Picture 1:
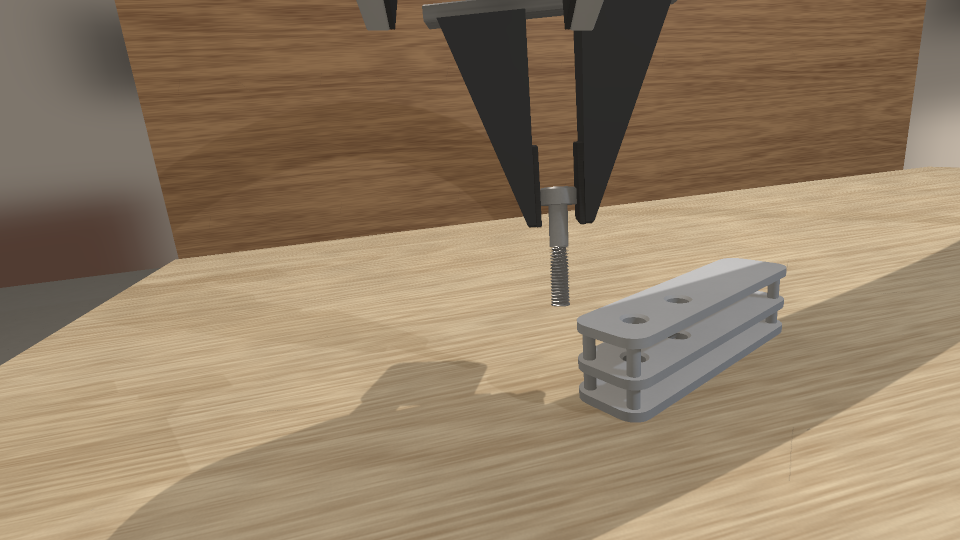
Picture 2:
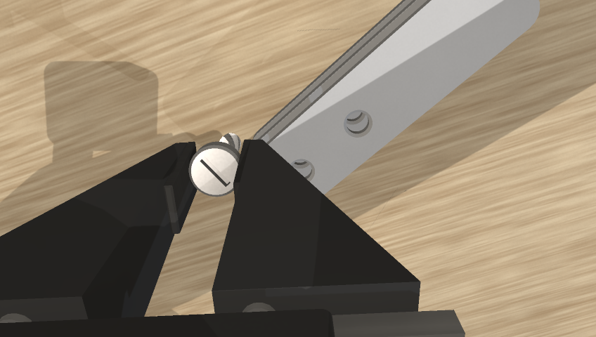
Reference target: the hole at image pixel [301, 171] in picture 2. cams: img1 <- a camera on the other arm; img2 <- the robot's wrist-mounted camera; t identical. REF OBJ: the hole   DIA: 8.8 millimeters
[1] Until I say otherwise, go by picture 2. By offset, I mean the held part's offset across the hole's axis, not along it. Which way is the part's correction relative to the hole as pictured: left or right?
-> Right
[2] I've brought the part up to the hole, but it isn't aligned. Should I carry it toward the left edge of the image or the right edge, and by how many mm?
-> The right edge, 29 mm
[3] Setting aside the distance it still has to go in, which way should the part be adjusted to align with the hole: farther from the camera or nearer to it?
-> Farther
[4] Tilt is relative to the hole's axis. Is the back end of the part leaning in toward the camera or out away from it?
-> toward
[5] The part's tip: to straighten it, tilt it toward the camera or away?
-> Toward, by 11°.
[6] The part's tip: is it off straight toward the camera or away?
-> Away, by 11°.
